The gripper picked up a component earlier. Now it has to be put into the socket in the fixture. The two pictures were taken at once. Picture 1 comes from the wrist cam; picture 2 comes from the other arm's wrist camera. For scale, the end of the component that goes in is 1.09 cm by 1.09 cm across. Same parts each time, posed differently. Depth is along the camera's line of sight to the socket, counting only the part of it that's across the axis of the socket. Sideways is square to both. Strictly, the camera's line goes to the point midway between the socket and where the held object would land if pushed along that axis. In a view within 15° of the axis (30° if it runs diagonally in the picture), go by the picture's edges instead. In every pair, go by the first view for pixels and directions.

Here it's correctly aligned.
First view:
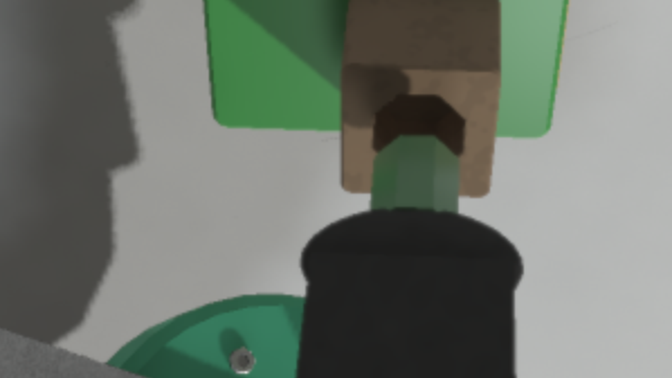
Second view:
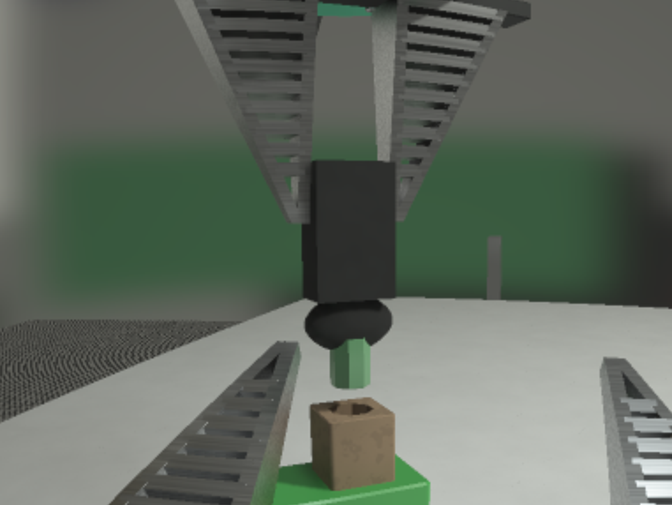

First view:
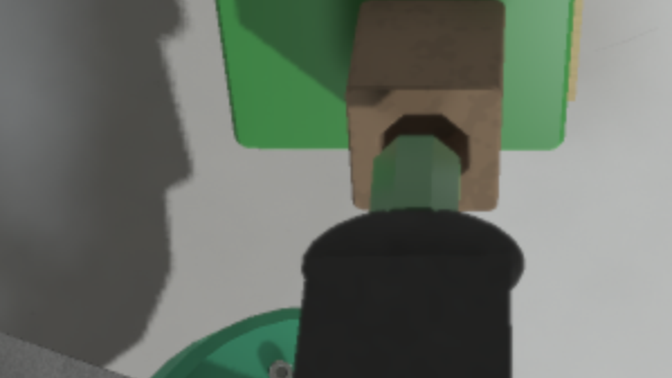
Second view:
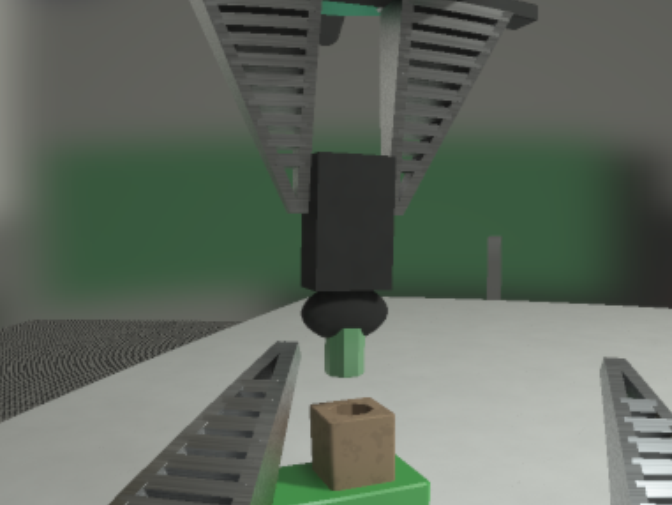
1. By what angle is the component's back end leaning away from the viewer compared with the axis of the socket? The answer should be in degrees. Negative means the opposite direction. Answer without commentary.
-0.2

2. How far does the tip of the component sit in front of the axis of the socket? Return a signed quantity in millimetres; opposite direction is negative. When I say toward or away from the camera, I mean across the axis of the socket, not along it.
+4.5

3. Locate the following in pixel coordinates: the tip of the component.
[416, 169]

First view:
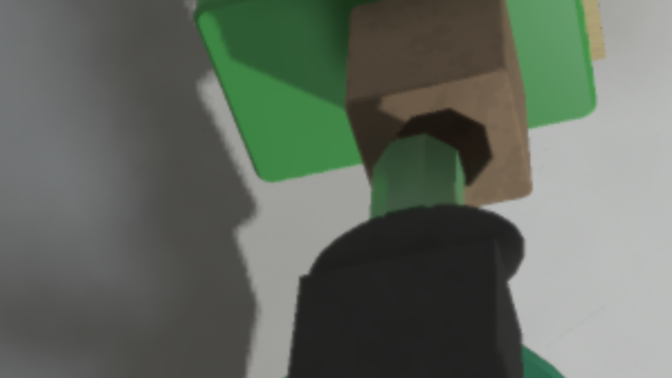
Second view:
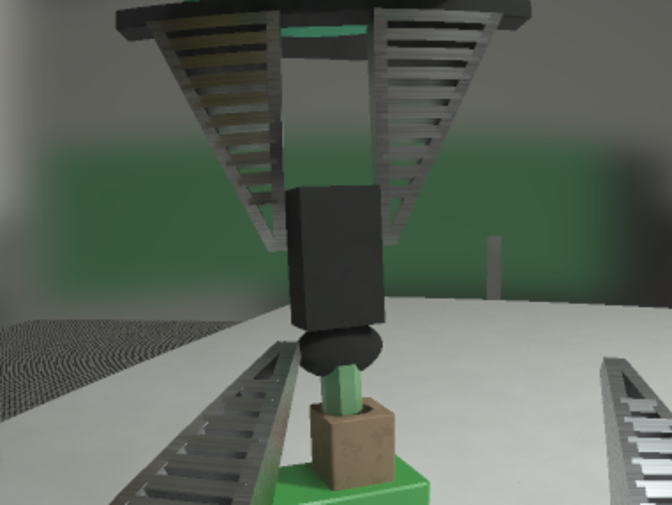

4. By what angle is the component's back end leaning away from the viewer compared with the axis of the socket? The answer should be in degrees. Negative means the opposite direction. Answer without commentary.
-1.0

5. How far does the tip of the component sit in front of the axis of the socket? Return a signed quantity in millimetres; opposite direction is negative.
-2.5

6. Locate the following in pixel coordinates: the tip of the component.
[419, 169]

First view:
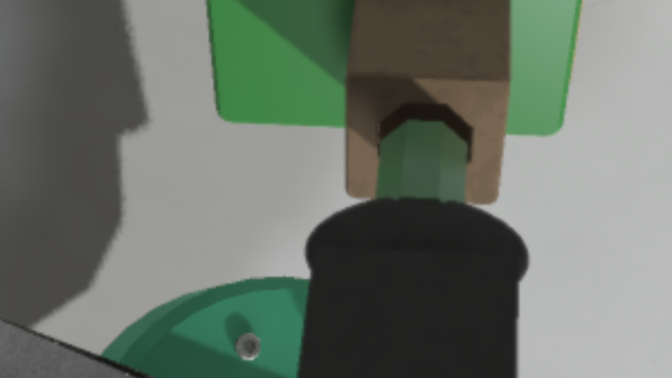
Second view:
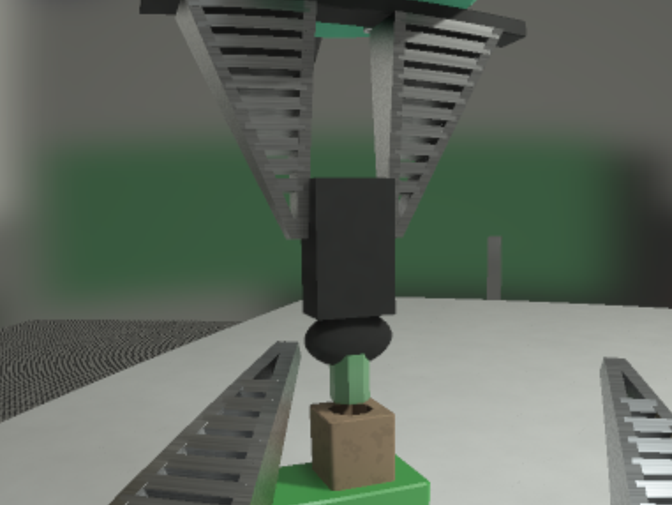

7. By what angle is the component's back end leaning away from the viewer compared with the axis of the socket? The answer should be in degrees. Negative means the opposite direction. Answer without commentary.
-0.1

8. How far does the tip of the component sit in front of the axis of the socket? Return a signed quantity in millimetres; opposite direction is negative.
+0.4

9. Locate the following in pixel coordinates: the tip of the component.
[423, 154]

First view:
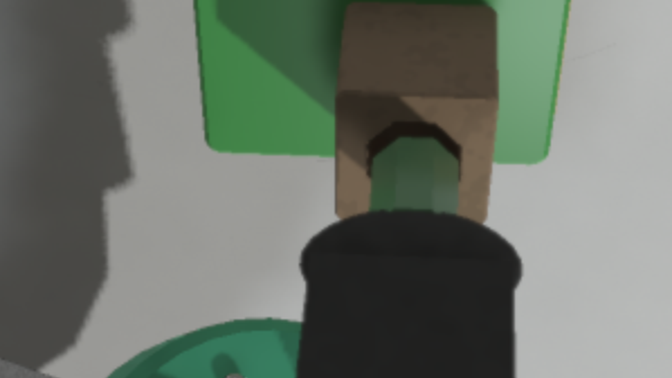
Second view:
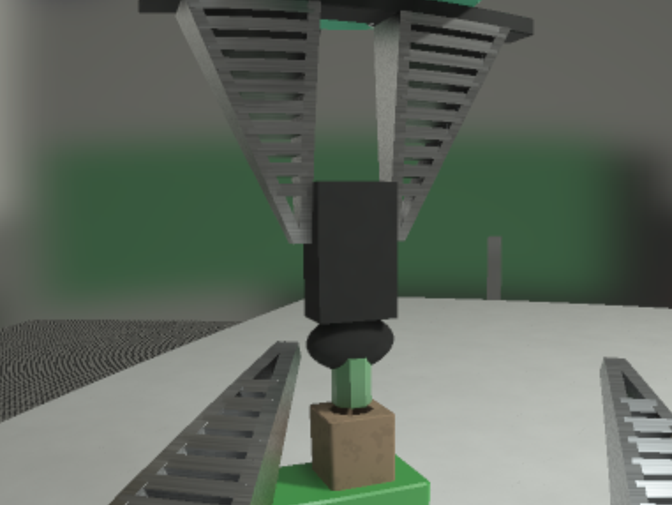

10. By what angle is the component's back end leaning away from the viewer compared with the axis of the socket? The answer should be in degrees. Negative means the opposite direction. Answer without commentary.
+0.2

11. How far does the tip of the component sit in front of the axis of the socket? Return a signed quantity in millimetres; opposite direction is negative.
-0.1

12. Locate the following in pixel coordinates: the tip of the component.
[415, 171]

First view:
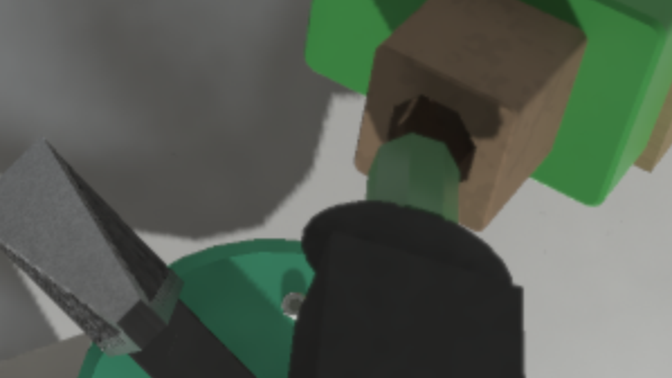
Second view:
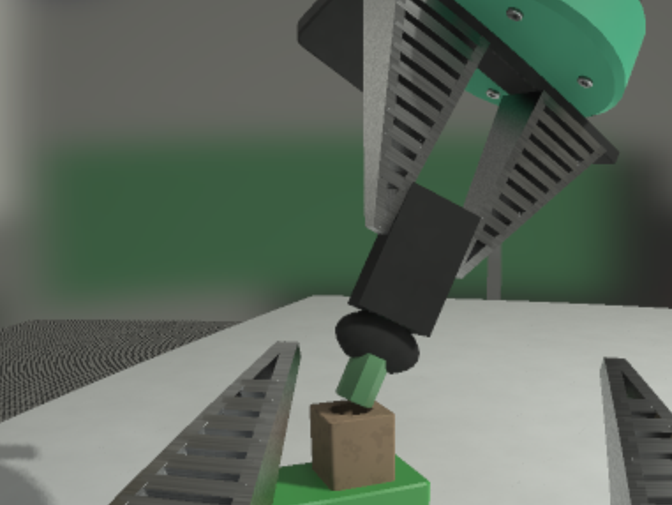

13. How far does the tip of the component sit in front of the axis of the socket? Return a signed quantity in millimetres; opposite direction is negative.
-2.3

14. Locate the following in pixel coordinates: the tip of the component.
[413, 169]
